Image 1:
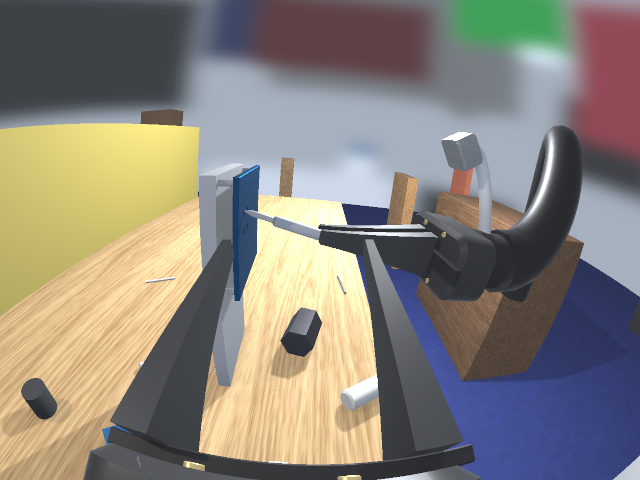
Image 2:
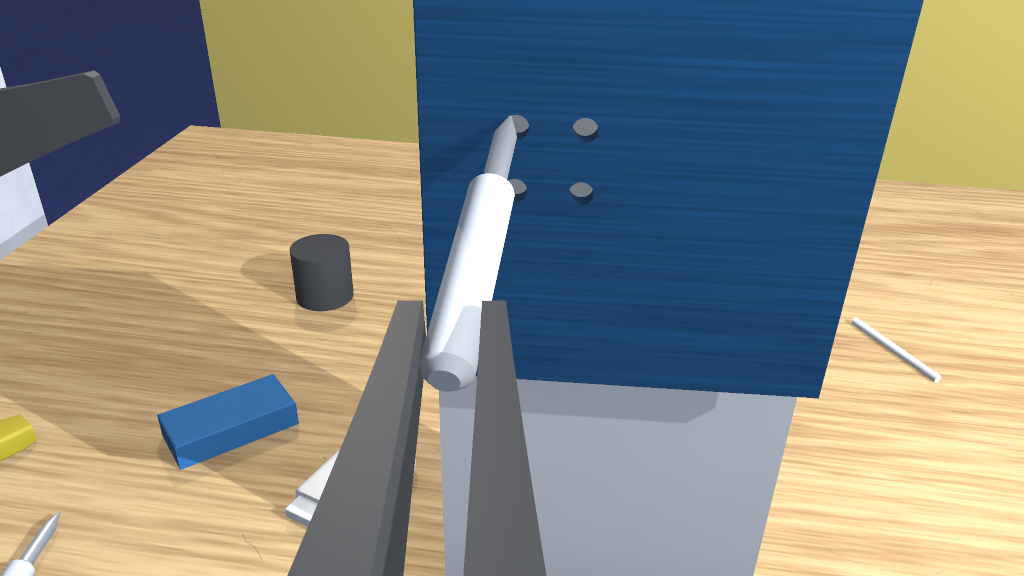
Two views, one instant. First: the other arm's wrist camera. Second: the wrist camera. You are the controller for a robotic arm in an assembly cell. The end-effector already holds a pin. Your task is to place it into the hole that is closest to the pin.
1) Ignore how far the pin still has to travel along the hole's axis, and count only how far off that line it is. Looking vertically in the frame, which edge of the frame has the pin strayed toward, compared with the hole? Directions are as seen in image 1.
The top edge
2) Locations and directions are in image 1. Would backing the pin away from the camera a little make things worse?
No
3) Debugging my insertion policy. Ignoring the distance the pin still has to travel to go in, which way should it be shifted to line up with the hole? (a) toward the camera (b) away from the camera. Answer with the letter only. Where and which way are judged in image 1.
b
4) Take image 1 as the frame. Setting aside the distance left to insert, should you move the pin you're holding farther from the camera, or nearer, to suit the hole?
Farther
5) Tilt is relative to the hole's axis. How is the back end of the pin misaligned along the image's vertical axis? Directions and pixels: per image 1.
Tilted down
